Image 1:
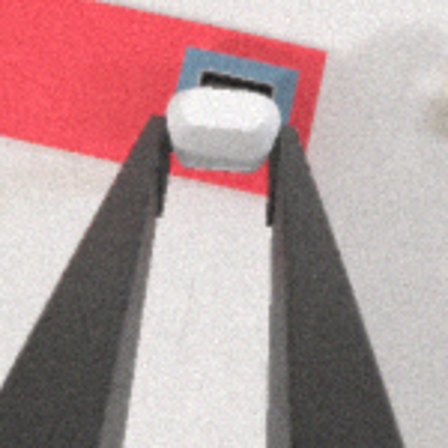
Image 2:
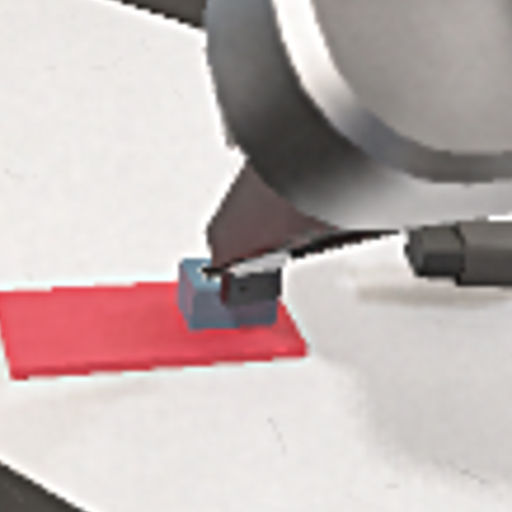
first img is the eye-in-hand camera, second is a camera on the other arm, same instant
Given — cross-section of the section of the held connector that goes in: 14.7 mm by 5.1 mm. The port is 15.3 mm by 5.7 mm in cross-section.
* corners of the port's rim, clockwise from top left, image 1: (202, 69), (274, 85), (269, 112), (196, 95)
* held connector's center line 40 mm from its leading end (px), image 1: (223, 117)
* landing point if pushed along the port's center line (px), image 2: (247, 302)
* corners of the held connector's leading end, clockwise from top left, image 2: (217, 297), (269, 289), (278, 300), (226, 308)
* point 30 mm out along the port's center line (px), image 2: (245, 171)
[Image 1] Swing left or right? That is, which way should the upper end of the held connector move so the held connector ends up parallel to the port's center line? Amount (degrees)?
0 deg
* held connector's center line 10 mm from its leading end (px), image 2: (253, 265)
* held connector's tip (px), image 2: (248, 299)
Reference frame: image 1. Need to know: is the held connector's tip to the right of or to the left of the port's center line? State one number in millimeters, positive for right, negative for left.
-3
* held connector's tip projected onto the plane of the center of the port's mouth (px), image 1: (219, 159)
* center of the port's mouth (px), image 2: (231, 271)
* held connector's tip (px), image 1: (219, 158)
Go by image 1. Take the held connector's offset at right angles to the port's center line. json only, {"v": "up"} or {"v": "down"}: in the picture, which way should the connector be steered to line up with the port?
{"v": "up"}
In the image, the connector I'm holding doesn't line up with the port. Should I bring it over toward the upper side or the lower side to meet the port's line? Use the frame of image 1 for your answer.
upper
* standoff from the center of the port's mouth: 1 mm
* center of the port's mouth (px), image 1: (235, 90)
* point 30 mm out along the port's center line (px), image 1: (240, 49)
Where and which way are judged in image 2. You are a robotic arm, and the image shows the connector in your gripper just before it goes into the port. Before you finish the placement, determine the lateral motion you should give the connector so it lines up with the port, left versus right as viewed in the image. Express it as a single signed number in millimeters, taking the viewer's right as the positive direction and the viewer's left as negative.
-5 mm
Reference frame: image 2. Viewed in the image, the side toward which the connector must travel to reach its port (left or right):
Left
